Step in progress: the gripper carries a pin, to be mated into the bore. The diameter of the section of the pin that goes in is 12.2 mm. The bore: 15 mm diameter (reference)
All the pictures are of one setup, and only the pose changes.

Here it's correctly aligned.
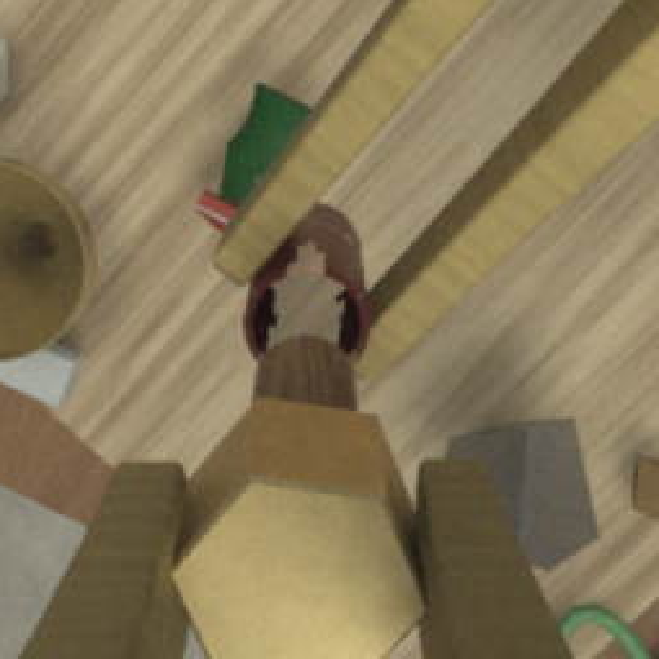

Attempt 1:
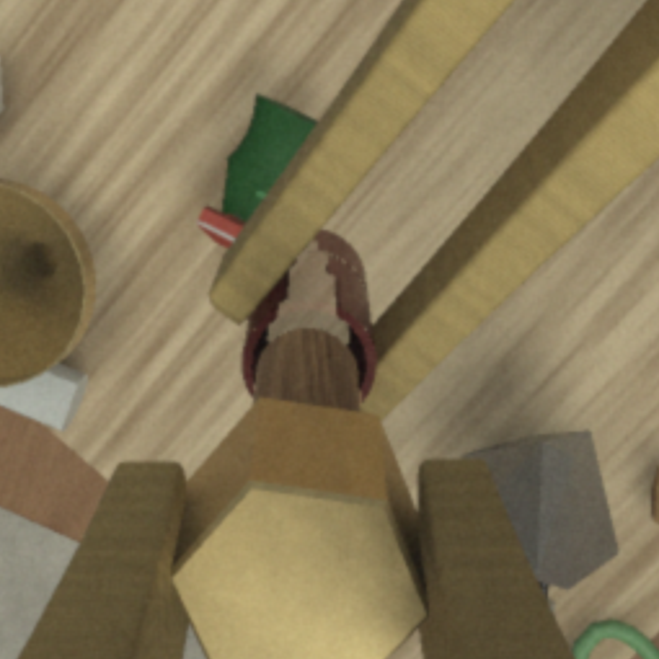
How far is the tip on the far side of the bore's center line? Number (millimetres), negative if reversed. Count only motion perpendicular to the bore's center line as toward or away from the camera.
-2.7
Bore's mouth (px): (308, 365)
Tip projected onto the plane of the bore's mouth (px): (307, 345)

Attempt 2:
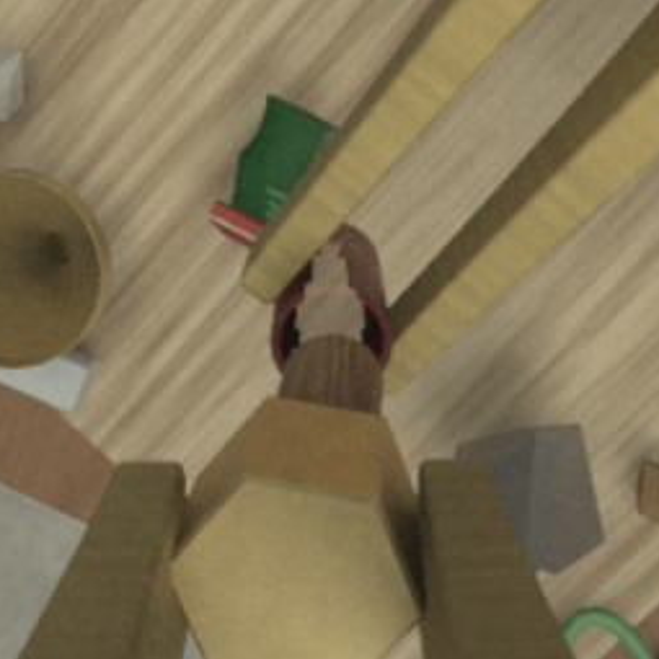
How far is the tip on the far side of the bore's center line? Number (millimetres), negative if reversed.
-4.8
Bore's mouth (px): (331, 342)
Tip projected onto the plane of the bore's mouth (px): (330, 311)
